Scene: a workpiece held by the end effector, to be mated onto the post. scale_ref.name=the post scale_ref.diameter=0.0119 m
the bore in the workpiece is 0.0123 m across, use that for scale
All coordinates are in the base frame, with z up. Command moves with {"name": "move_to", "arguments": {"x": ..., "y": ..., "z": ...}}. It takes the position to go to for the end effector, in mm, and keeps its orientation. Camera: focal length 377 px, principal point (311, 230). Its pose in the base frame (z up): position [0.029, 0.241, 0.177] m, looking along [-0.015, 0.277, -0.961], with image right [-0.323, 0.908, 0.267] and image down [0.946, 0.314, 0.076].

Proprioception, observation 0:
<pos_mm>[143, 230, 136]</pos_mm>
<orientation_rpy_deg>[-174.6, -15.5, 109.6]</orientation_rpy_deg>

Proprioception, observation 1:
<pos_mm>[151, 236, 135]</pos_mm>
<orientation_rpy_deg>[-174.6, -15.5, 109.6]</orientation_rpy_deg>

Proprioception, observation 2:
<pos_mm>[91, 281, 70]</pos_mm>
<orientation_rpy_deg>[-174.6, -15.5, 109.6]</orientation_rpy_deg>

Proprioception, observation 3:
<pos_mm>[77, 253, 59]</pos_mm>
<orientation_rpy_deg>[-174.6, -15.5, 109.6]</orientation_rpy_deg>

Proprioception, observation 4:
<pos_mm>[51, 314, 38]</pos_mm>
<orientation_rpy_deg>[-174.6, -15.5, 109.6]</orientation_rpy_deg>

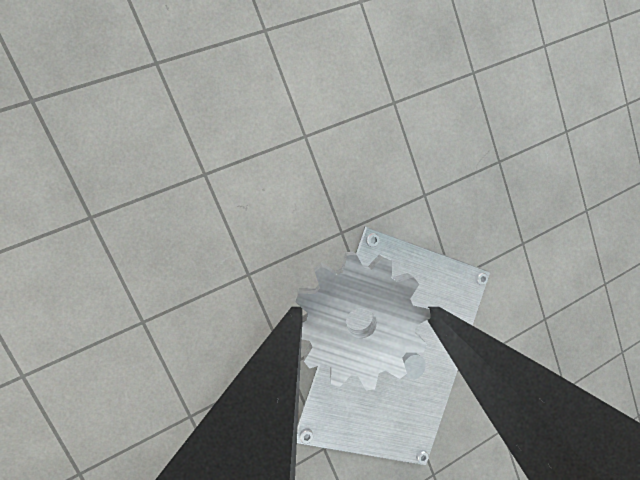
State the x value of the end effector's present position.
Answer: 51 mm
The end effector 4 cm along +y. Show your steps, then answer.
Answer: Now at [51, 314, 38]
Move by [0, 40, 0]
x: 51 + 0 = 51
y: 314 + 40 = 354
z: 38 + 0 = 38
Final answer: {"name": "move_to", "arguments": {"x": 51, "y": 354, "z": 38}}
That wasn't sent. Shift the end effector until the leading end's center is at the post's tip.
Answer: {"name": "move_to", "arguments": {"x": 68, "y": 354, "z": 31}}
